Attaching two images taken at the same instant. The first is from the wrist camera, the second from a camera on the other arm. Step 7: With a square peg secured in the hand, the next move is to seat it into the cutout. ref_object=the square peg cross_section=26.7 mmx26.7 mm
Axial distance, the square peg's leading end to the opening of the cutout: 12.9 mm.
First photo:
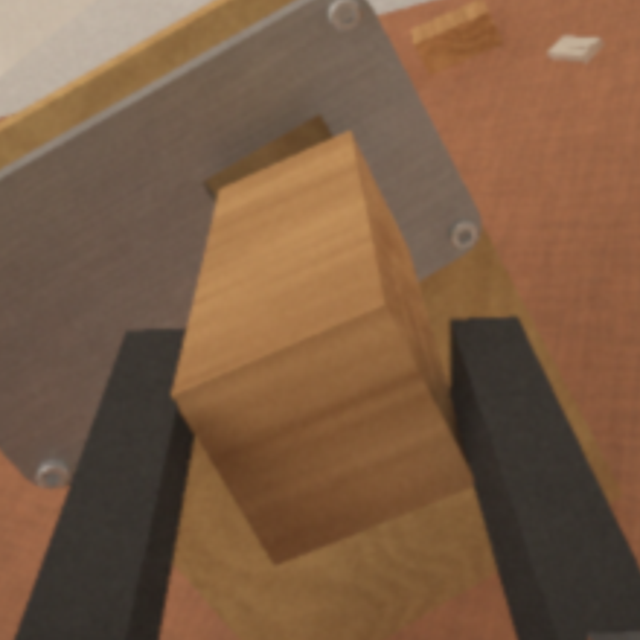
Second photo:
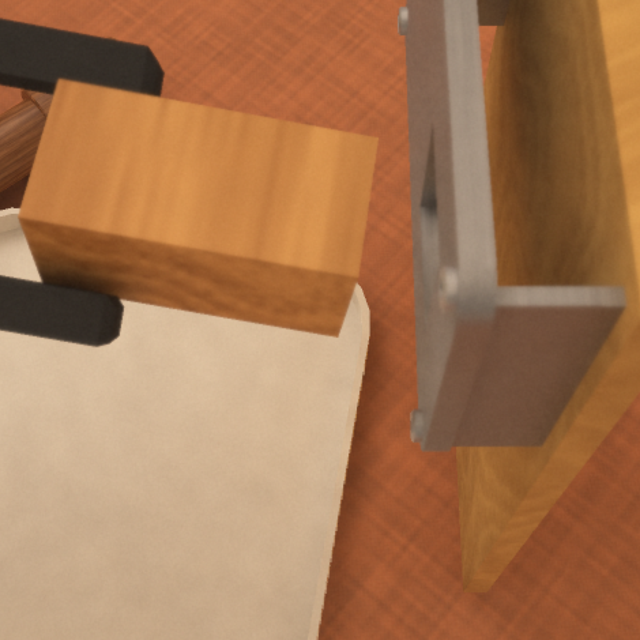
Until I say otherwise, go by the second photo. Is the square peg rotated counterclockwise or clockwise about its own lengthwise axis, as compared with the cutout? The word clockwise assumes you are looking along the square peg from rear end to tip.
Clockwise
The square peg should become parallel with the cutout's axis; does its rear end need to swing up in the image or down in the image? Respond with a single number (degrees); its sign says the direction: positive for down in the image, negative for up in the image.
+10
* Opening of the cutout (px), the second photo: (428, 230)
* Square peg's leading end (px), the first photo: (315, 220)
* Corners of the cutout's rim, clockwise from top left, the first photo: (200, 182), (320, 113), (379, 216), (266, 281)
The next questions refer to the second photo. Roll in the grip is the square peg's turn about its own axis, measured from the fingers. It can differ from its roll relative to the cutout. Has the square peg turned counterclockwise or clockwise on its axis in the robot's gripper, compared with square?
Counterclockwise
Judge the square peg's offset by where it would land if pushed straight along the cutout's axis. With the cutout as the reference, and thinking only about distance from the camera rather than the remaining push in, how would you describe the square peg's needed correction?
Further from the camera
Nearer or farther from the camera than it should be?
nearer
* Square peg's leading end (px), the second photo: (357, 241)
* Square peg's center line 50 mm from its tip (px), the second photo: (78, 191)
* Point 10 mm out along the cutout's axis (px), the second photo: (373, 230)
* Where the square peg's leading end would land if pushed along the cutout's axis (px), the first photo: (303, 188)
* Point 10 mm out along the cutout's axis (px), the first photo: (301, 224)
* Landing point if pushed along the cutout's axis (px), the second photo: (430, 242)
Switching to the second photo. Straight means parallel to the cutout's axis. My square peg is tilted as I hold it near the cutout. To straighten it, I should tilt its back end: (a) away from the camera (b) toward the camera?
a
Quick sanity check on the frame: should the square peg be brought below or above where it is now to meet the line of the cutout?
Above
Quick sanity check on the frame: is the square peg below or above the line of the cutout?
Below
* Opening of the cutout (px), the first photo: (292, 199)
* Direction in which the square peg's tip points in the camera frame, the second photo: [0.98, 0.17, 0.05]
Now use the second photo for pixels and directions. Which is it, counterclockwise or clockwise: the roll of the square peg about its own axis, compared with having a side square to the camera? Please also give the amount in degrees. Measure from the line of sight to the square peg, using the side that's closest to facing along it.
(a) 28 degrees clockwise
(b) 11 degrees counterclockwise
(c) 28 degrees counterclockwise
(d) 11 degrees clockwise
c
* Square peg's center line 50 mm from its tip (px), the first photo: (325, 411)
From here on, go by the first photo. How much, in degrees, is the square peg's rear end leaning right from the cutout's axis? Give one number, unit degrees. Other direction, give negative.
-9
